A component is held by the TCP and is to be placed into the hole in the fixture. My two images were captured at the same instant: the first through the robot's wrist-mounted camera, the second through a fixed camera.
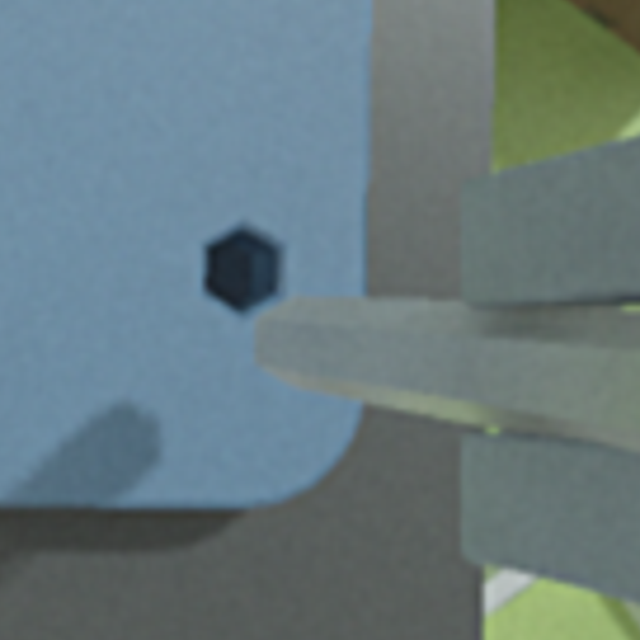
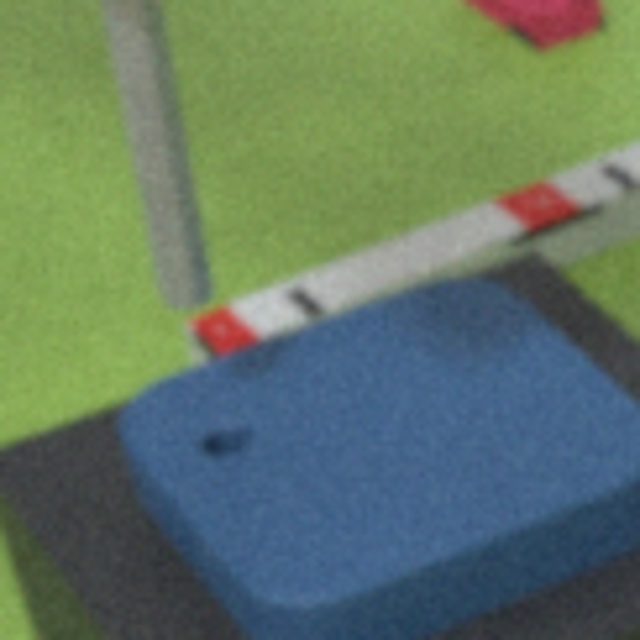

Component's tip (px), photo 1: (293, 341)
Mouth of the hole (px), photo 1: (243, 270)
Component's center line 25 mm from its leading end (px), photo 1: (413, 355)
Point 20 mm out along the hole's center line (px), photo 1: (342, 256)
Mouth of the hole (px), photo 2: (226, 438)
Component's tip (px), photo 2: (187, 299)
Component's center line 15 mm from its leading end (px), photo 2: (162, 166)
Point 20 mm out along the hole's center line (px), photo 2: (184, 276)
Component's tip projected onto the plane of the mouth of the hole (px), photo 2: (217, 414)
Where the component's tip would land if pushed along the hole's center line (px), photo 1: (226, 343)
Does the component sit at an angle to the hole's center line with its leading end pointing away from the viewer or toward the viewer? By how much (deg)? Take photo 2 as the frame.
3° toward
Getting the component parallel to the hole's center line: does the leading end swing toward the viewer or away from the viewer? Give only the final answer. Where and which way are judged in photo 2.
Away
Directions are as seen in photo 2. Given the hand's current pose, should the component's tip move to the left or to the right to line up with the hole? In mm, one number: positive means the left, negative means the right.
-0.3
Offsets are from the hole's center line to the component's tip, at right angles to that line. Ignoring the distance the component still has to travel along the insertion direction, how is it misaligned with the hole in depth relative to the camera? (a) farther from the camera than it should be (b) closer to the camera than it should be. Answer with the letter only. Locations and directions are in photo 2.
a
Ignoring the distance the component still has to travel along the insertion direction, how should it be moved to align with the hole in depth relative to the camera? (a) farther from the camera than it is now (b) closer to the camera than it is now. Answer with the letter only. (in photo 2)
b
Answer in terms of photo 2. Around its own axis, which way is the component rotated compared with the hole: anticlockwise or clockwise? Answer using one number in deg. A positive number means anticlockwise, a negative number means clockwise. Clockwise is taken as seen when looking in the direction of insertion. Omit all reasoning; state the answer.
1
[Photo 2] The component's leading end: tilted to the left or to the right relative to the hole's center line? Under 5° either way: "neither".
neither
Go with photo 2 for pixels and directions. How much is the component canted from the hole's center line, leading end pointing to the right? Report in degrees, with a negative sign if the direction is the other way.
-3
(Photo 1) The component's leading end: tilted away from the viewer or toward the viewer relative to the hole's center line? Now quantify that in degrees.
4° away
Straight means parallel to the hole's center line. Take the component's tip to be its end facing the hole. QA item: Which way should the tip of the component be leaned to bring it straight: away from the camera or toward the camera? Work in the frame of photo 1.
The tip should be leaned 4° toward the camera.
